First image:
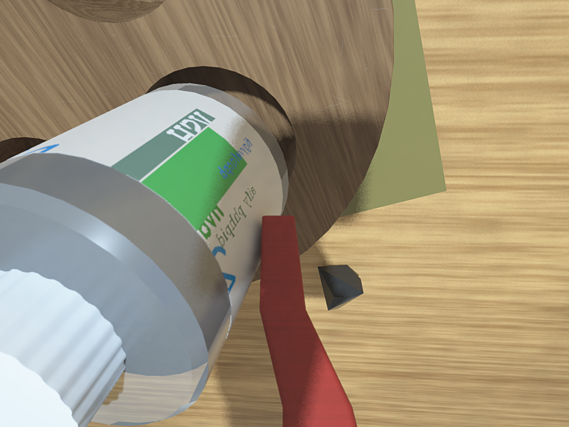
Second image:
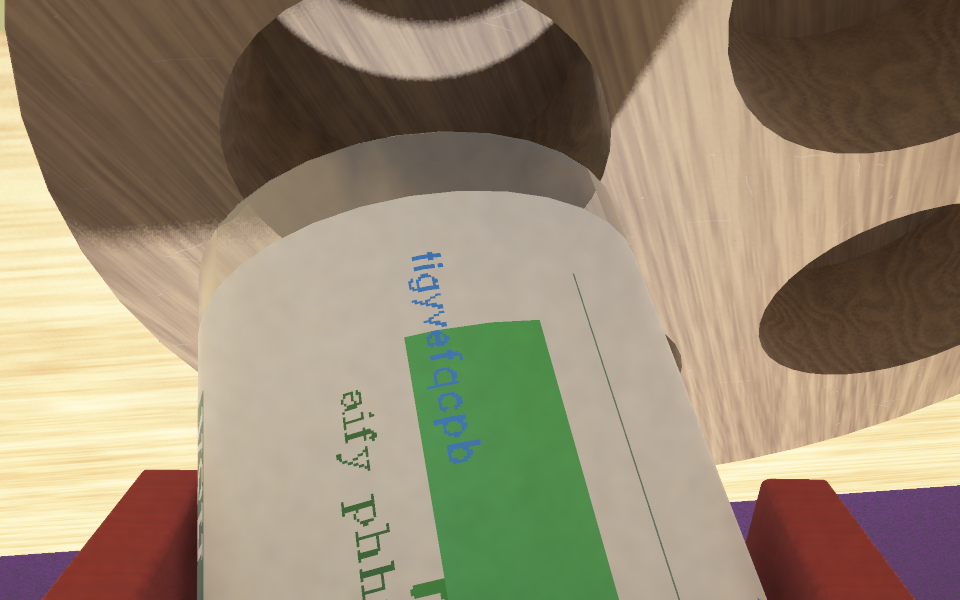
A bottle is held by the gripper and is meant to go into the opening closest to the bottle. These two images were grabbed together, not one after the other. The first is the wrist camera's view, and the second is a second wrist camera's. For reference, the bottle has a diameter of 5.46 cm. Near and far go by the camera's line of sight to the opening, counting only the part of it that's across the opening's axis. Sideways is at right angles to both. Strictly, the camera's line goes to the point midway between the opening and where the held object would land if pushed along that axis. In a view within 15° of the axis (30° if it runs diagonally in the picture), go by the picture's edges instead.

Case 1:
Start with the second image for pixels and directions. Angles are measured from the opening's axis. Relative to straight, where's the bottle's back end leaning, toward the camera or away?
It's leaning away from the camera.
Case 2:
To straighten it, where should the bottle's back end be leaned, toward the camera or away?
It should be leaned toward the camera.
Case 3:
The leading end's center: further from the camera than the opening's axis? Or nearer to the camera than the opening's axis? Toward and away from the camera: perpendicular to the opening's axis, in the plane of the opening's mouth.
further
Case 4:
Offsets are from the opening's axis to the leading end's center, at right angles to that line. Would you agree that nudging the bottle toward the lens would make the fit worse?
No
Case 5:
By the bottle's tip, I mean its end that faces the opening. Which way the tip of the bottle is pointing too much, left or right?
It points too much to the left.
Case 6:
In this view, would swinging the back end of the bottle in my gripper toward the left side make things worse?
No
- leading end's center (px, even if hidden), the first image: (203, 172)
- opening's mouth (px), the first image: (215, 148)
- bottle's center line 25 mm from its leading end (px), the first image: (165, 213)
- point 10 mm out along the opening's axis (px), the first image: (209, 163)
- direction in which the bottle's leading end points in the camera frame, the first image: [0.22, -0.50, 0.84]
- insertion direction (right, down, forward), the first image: [0.08, -0.61, 0.79]
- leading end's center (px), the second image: (417, 268)
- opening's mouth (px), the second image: (420, 161)
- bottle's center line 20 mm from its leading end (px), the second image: (443, 404)
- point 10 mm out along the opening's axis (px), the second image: (421, 208)
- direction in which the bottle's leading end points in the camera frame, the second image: [-0.20, -0.84, 0.50]
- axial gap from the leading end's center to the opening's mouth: 19.1 mm
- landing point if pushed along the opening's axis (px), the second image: (417, 172)
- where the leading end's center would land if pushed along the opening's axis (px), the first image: (216, 143)
